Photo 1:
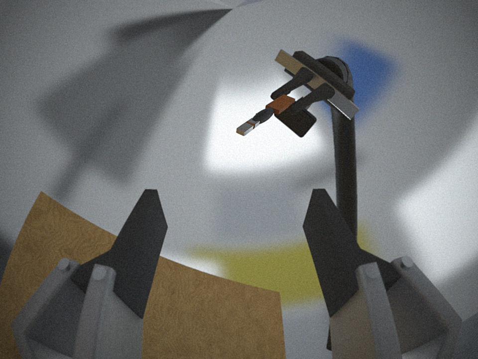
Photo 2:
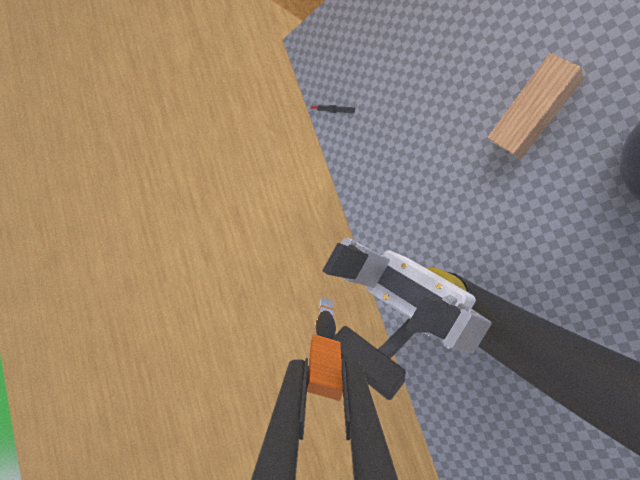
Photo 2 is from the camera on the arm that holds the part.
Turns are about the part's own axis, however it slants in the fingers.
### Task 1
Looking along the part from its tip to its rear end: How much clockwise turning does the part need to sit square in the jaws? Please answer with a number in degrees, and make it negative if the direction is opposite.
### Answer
17
